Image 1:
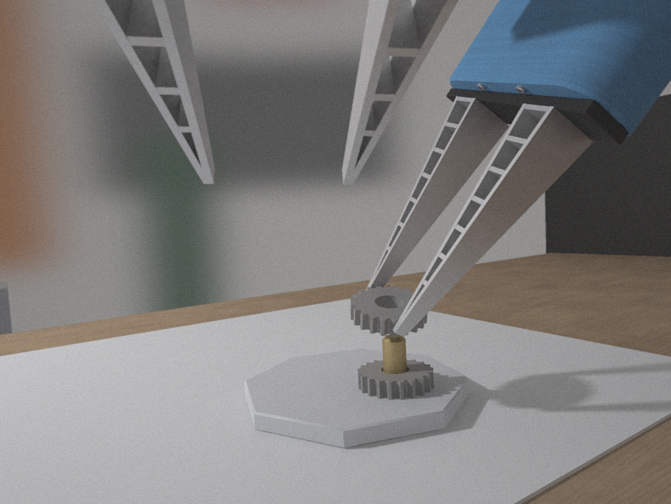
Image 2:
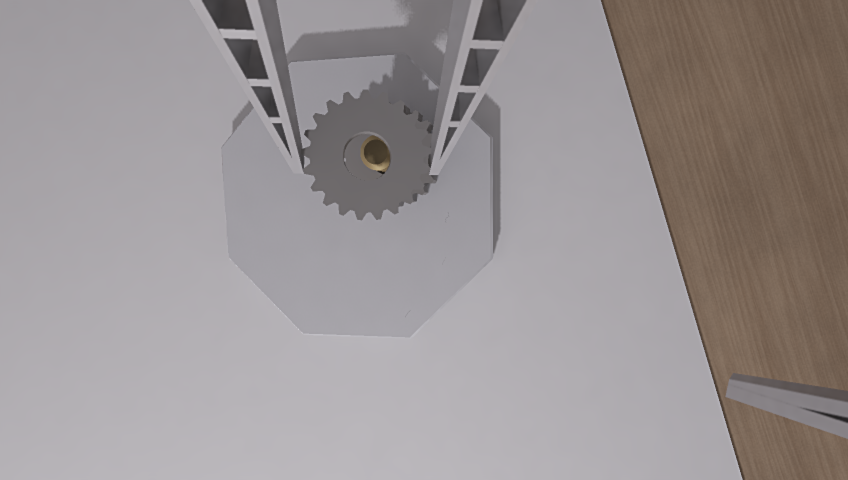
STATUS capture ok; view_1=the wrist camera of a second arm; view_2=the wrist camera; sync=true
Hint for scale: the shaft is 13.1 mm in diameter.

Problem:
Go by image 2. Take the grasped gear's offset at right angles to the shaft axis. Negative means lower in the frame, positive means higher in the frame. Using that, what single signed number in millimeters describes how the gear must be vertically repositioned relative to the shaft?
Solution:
+2.6 mm
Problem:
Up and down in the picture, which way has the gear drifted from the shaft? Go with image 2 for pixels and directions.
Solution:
Down
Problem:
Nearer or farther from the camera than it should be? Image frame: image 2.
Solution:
nearer
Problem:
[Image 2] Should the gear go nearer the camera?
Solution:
No
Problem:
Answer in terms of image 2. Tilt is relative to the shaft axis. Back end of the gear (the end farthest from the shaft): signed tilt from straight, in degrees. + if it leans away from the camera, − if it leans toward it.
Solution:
-16.7°
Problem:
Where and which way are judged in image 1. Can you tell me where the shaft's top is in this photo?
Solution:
(393, 335)
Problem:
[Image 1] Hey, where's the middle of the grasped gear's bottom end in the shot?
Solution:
(388, 316)
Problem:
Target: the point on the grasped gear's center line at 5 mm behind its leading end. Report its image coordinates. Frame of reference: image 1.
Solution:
(388, 308)
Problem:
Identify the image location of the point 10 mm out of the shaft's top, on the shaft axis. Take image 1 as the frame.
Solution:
(392, 317)
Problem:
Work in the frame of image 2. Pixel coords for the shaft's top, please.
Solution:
(375, 152)
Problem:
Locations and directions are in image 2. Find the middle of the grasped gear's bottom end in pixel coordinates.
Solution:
(367, 157)
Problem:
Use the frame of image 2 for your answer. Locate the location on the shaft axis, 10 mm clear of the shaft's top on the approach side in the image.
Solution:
(367, 149)
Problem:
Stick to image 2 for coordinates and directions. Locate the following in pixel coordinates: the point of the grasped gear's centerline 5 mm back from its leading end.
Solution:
(367, 156)
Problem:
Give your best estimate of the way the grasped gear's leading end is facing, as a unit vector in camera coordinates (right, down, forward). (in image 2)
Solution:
[-0.12, -0.13, 0.99]
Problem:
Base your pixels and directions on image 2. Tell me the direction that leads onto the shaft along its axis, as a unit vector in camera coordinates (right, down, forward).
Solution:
[0.18, -0.10, 0.98]
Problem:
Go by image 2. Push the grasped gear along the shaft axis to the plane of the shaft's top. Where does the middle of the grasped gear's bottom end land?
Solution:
(376, 159)
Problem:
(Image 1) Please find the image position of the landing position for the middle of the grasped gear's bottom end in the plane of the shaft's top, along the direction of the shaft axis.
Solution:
(389, 336)
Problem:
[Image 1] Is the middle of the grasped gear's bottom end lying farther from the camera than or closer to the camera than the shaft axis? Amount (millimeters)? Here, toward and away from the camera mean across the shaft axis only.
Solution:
1.1 mm closer
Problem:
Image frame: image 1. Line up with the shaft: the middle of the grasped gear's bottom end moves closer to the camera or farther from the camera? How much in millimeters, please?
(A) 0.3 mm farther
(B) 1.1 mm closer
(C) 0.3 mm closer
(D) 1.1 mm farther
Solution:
D
